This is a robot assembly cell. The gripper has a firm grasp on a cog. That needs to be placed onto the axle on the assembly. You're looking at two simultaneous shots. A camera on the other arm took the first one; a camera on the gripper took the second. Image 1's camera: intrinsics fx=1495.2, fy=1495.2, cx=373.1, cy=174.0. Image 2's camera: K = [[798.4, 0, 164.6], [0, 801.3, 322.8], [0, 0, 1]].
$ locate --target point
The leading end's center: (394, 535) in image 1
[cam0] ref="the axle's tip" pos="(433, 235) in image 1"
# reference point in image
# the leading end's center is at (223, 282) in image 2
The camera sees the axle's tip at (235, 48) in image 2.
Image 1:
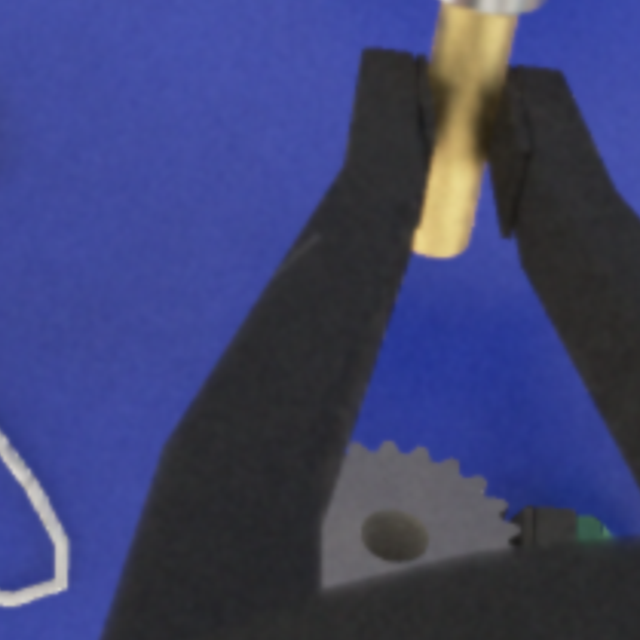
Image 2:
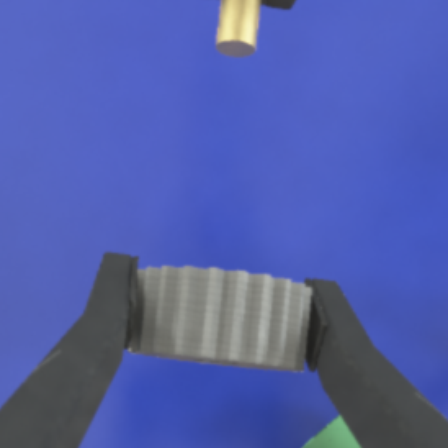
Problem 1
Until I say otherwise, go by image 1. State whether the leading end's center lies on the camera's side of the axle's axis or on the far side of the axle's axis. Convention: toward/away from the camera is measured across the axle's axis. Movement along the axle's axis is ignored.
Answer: camera's side
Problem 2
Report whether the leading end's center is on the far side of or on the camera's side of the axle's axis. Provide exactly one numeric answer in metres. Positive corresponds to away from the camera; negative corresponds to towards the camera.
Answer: -0.001
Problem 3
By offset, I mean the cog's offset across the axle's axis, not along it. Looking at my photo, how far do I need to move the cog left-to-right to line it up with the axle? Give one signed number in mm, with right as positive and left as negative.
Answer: -3 mm
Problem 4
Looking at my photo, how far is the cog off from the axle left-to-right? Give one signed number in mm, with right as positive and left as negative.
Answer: +3 mm
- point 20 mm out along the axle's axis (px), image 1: (408, 361)
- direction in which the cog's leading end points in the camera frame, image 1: [0.13, -0.82, -0.56]
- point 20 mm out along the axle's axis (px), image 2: (225, 140)
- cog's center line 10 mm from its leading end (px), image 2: (218, 330)
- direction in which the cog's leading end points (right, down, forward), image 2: [0.11, -0.99, 0.08]
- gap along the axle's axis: 0.050 m
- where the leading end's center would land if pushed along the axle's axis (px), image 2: (249, 47)
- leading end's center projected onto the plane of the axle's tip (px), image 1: (456, 245)
